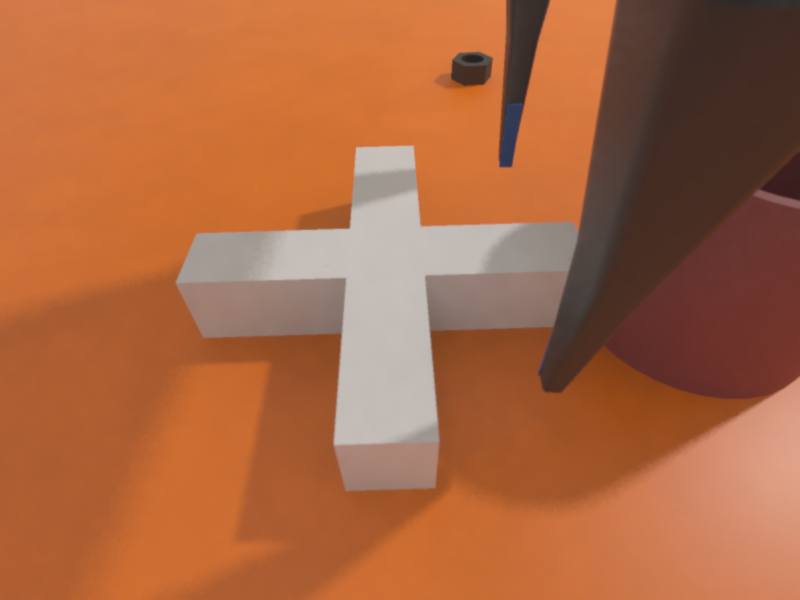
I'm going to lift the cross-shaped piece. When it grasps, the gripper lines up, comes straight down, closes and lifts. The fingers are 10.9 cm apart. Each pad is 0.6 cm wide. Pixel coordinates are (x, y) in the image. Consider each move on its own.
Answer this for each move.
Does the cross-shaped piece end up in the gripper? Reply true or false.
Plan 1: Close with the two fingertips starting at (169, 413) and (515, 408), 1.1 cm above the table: true
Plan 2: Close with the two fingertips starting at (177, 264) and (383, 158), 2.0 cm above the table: false
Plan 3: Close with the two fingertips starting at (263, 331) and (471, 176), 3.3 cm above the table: false
